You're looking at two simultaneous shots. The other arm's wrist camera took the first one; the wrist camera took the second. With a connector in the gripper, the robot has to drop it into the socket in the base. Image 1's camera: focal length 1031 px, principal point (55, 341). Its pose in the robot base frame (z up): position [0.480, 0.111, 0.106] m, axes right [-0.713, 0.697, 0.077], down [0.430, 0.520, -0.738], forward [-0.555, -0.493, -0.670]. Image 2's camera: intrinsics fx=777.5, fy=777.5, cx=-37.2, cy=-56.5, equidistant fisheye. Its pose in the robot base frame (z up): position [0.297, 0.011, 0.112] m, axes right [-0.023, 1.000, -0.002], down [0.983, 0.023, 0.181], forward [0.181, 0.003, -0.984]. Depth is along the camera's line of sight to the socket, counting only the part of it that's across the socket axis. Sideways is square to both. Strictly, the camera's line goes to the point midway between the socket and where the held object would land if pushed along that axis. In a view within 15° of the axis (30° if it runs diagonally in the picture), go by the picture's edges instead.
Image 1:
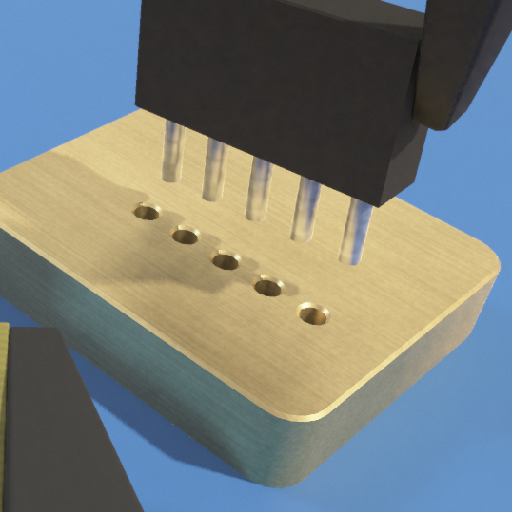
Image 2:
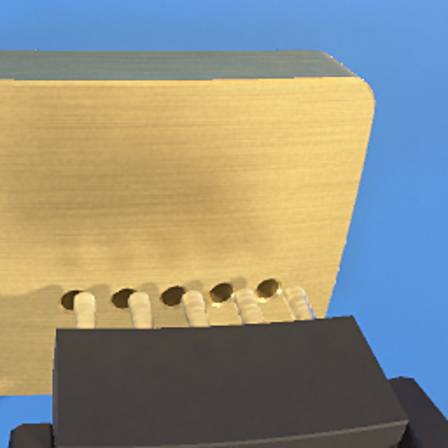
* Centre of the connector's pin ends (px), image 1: (254, 216)
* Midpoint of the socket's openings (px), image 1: (226, 259)
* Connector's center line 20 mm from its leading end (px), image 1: (274, 90)
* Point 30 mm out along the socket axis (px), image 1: (269, 78)
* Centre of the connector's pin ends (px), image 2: (191, 299)
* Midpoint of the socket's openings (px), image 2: (174, 298)
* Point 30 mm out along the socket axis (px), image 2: (226, 429)
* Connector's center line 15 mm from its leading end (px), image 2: (209, 363)
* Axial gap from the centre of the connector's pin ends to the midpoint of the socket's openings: 6.3 mm
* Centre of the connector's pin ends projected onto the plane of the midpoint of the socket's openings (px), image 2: (181, 275)
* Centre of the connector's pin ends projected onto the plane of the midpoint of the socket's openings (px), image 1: (246, 250)
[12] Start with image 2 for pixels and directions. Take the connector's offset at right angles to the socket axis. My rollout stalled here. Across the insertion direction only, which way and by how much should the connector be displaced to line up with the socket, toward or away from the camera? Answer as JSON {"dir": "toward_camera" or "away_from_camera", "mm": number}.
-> {"dir": "away_from_camera", "mm": 3.7}
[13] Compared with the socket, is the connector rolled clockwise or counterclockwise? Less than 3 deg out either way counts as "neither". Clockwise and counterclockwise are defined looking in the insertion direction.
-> neither
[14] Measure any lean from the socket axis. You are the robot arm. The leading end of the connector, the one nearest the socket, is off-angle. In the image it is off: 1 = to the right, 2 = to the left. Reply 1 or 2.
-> 1
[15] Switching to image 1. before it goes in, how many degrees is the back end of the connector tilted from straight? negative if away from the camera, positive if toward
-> -2.2°
